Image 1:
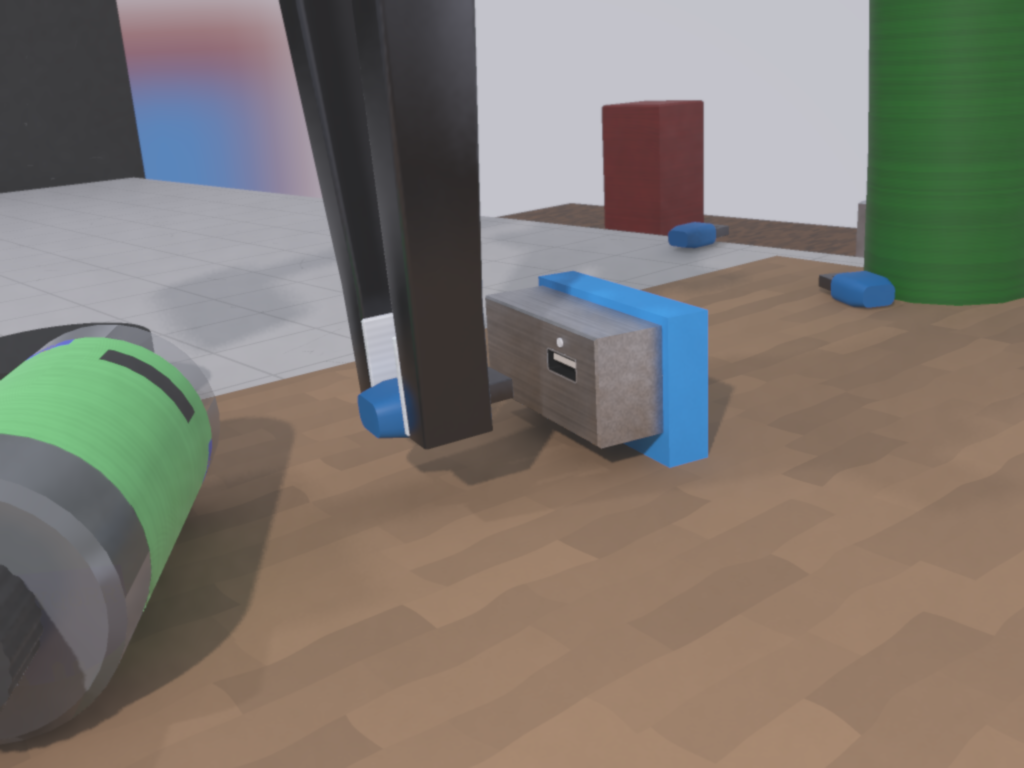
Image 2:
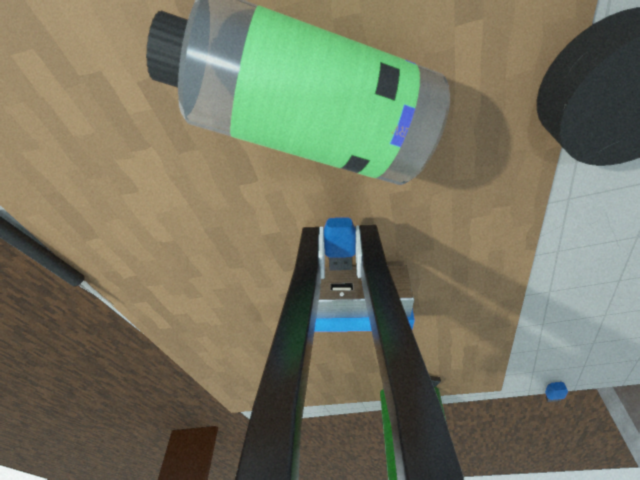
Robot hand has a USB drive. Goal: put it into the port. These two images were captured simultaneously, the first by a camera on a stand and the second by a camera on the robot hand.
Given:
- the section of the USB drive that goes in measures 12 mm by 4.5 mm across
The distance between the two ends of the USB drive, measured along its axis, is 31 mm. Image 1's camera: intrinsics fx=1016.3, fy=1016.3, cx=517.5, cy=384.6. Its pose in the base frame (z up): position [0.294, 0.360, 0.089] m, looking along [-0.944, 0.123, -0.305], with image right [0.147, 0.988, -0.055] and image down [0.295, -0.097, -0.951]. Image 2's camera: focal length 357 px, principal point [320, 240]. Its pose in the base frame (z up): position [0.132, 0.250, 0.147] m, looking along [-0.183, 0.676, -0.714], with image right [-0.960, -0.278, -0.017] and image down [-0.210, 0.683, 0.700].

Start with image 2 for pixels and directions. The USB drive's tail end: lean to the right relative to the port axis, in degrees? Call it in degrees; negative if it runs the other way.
0
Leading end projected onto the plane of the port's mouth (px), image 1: [562, 368]
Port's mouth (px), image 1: [561, 365]
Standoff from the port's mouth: 15.6 mm
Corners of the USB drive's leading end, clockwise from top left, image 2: [329, 264], [351, 264], [352, 270], [329, 270]
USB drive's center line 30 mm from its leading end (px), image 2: [339, 223]
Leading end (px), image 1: [500, 381]
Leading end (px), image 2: [340, 267]
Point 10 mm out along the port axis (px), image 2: [341, 275]
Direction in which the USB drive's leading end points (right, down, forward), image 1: [0.88, -0.23, 0.42]
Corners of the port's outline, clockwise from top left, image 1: [547, 348], [575, 360], [576, 382], [548, 369]
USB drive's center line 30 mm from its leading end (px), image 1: [371, 415]
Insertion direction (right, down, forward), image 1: [0.88, -0.19, 0.43]

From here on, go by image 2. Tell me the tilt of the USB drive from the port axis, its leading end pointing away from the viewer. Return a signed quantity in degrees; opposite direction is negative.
-3

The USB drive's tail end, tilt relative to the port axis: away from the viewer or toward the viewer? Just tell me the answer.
Away
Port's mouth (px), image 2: [341, 286]

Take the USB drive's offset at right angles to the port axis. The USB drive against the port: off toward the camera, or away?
away

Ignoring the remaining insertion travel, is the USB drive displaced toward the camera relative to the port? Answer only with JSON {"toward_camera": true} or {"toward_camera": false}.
{"toward_camera": false}
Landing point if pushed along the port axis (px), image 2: [341, 285]

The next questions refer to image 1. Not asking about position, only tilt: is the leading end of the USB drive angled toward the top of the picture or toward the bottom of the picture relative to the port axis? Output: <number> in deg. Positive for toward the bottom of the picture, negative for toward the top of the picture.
-3

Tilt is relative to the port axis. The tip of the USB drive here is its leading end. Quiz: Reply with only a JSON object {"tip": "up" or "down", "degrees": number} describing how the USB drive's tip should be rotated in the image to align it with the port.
{"tip": "down", "degrees": 3}
